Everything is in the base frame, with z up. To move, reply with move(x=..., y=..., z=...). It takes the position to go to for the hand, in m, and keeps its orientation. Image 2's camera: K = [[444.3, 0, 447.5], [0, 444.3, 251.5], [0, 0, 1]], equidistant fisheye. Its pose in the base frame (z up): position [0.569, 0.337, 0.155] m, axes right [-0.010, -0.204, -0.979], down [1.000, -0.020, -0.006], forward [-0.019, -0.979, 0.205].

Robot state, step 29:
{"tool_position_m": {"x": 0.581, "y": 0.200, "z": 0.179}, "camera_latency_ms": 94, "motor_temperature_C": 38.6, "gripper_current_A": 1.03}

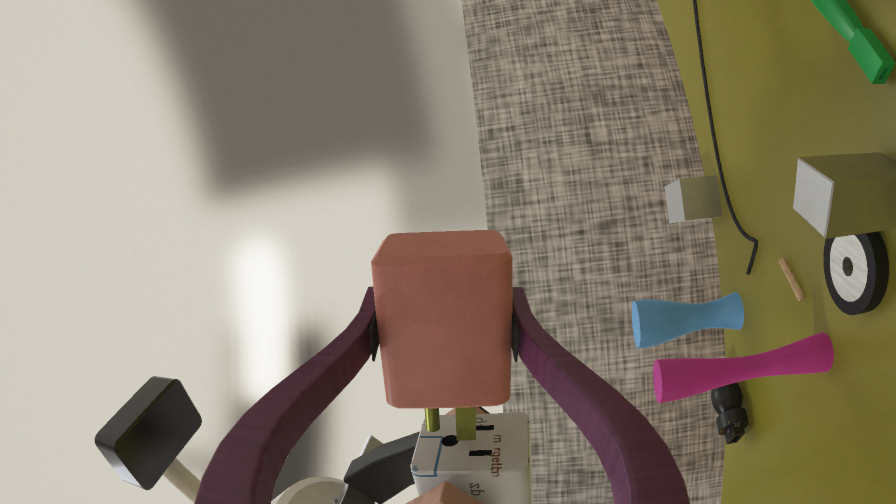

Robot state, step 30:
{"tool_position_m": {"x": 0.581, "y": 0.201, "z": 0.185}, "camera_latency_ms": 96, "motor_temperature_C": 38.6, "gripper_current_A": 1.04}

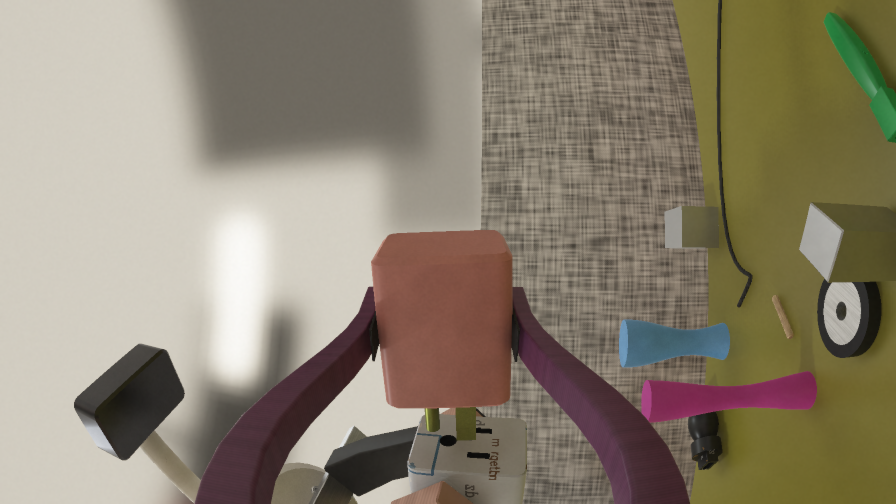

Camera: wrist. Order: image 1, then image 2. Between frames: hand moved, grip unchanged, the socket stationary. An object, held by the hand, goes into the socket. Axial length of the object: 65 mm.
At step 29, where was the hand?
{"x": 0.581, "y": 0.200, "z": 0.179}

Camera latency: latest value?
96 ms

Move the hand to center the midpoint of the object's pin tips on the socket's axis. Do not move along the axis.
move(x=0.581, y=0.201, z=0.180)
